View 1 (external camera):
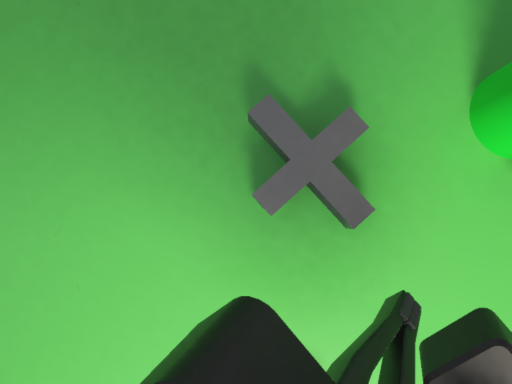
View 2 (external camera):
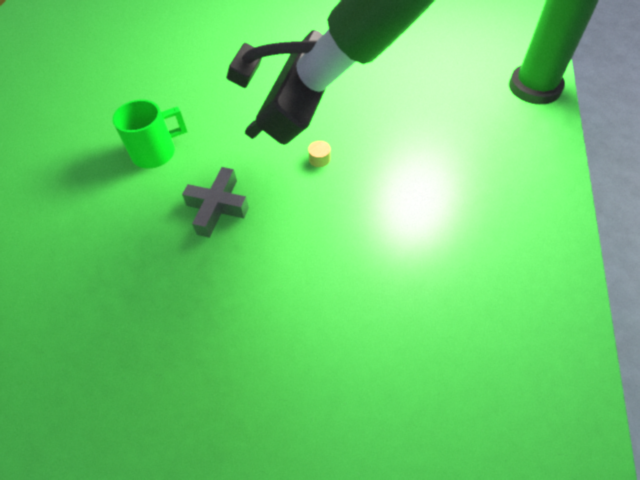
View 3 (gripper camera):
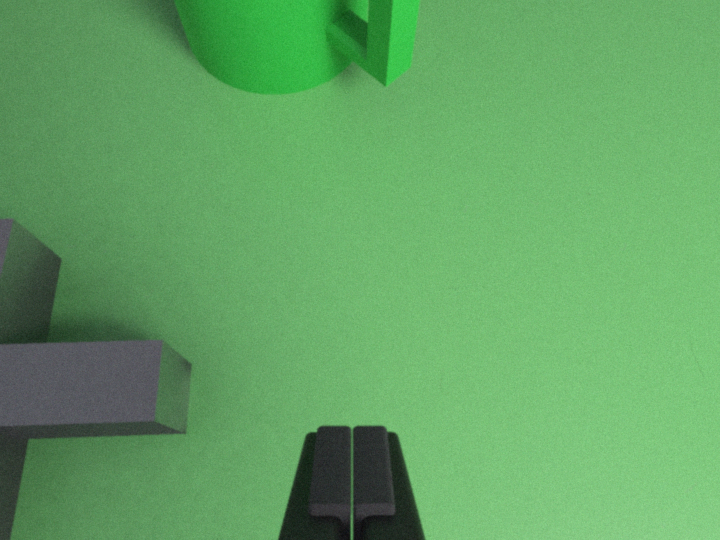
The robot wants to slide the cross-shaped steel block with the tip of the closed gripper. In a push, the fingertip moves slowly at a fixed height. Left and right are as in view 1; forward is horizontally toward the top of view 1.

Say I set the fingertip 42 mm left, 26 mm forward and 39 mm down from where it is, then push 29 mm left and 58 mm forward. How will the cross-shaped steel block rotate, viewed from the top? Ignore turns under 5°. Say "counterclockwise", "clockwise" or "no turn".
clockwise
